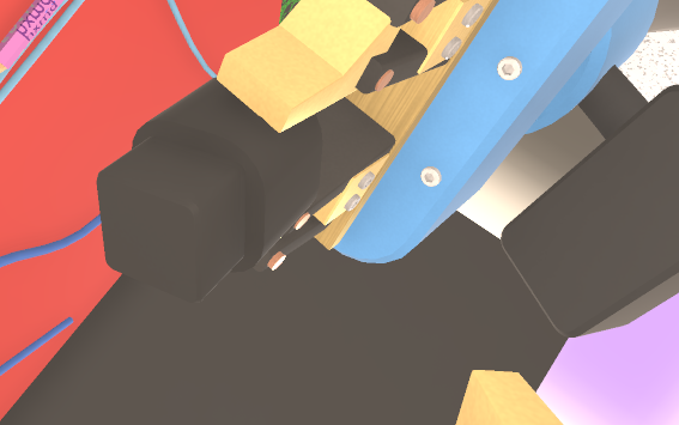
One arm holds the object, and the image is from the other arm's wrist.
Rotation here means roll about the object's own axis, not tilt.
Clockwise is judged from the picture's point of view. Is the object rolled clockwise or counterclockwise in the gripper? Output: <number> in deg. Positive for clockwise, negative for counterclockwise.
-22
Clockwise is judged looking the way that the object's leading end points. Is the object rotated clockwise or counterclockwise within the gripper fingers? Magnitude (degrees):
22 degrees clockwise
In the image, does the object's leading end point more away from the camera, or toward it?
Toward
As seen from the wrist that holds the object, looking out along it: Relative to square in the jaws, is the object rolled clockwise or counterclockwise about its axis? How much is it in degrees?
22 degrees clockwise
